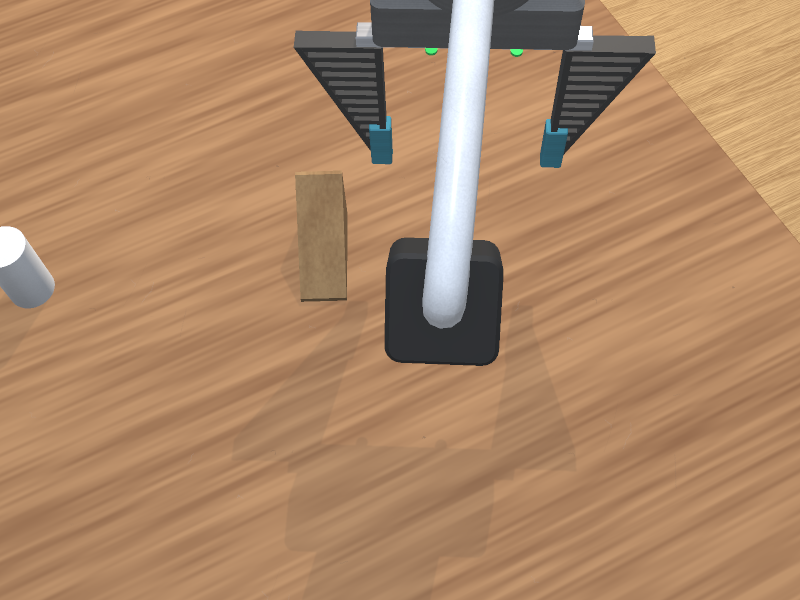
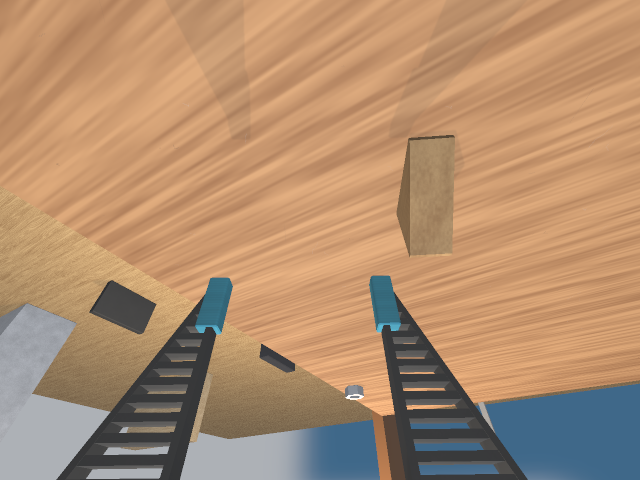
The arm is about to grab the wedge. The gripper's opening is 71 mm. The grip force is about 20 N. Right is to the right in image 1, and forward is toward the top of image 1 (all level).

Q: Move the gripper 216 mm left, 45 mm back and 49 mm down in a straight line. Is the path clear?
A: No.
